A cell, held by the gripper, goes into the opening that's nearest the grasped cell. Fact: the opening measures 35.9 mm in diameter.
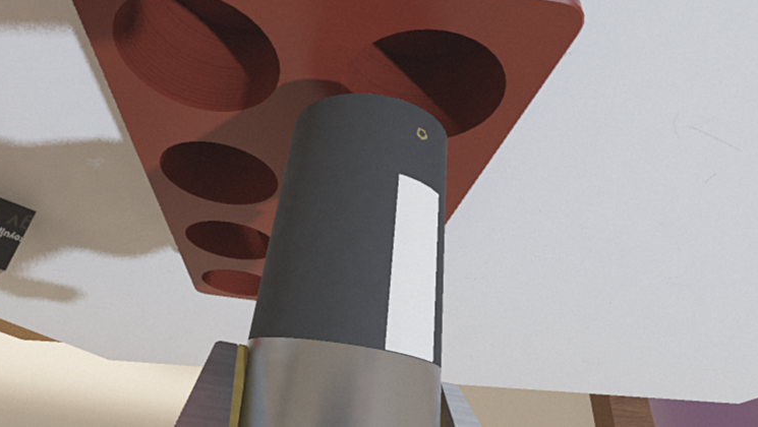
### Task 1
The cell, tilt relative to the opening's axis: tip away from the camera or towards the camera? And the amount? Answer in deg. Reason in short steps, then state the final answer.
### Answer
If it were straight, the cell would be seen about 53° from end-on
It's seen about 58° from end-on
Its rear end leans 58 - 53 = 5° away from the camera, so its tip points towards the camera
=> Towards, 5°
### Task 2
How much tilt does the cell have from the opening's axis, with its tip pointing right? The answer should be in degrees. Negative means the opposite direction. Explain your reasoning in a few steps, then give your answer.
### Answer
Tip at (369,138)
50 mm back along its center line: (338,394)
If it were straight, that would be at (350,393)
The difference has a component of 14.0 px left
At about 6.2 px/mm, that's 14.0 / 6.2 = 2.3 mm
Its rear end leans asin(2.3 / 50) = 3° that way, so its tip points right
=> +3
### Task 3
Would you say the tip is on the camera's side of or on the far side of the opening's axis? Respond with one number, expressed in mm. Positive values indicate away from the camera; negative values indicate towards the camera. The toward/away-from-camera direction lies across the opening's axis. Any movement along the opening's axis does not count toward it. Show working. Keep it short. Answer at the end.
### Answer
Tip at (369,138), opening at (421,92)
Gap along the axis ≈ 11.0 mm
Pushed straight in, it lands at (372,100)
Its miss has a component of 8.9 px away from the camera
Scale that way ≈ 2.98 px/mm
Offset = 8.9 / 2.98 = 3.0 mm
=> +3.0
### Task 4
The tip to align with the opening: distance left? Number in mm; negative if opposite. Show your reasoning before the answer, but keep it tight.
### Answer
Tip at (369,138), opening at (421,92)
Gap along the axis ≈ 11.0 mm
Pushed straight in, it lands at (372,100)
Its miss has a component of 48.6 px left
Scale that way ≈ 4.45 px/mm
Offset = 48.6 / 4.45 = 10.9 mm
=> -10.9
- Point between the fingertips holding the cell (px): (340,367)
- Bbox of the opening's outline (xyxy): [341, 29, 506, 140]
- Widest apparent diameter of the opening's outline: 165 px
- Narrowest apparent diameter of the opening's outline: 111 px
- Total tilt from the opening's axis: 6°
